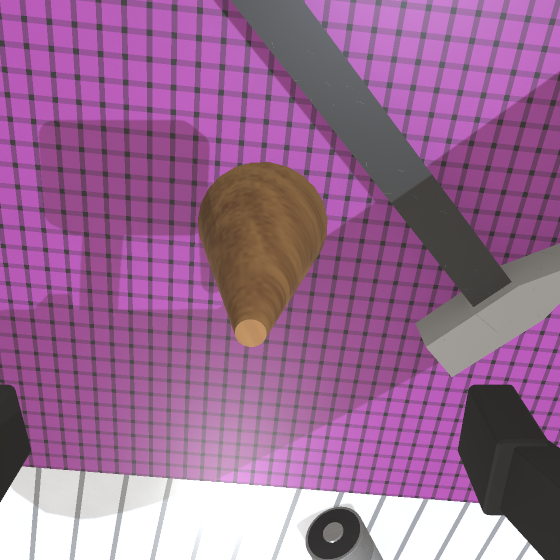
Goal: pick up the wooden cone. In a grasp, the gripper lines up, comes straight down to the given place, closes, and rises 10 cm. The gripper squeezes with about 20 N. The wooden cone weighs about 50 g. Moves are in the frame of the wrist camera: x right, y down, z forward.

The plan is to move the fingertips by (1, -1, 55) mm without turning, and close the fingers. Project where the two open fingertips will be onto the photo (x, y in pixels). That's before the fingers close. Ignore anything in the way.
(105, 374) and (408, 374)

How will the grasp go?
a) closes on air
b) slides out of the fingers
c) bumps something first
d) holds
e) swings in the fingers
a

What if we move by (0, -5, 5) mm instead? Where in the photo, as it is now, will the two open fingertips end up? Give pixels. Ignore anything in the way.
(34, 393) and (454, 393)

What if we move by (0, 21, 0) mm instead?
(23, 510) and (461, 511)

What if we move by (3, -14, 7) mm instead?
(49, 357) and (465, 356)

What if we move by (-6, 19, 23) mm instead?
(44, 464) and (412, 464)
